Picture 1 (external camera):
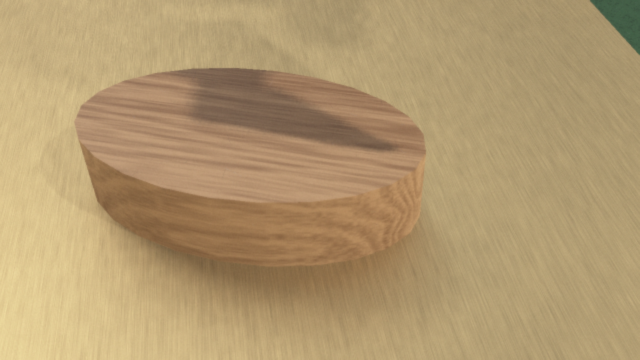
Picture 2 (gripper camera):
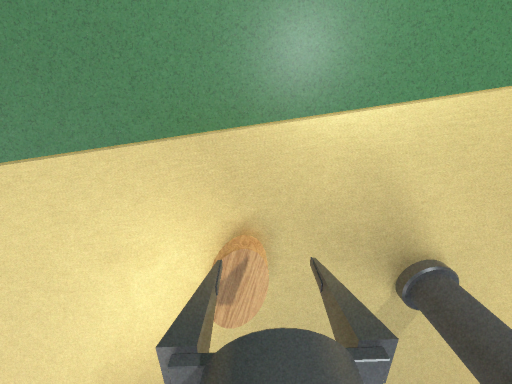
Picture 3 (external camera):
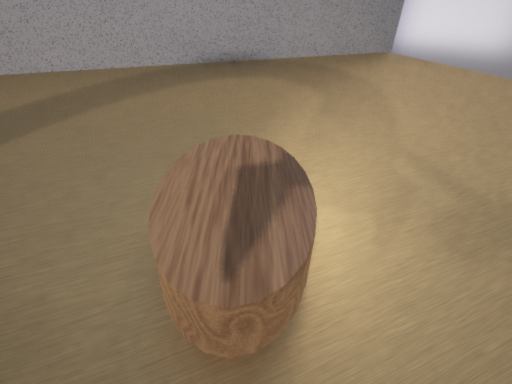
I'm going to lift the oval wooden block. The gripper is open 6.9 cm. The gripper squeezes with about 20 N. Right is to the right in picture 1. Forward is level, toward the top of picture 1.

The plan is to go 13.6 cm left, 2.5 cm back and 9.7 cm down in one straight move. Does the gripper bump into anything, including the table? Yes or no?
No
